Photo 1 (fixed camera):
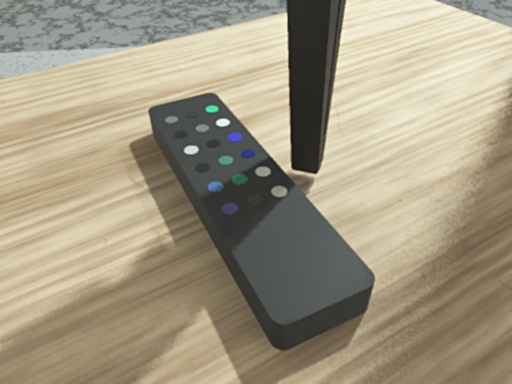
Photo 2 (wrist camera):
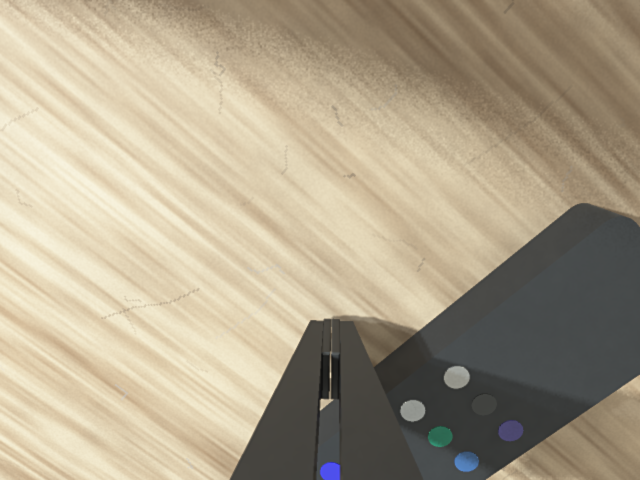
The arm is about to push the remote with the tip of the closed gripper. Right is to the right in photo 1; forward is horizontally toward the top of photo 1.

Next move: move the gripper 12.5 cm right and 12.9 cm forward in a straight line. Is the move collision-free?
Yes
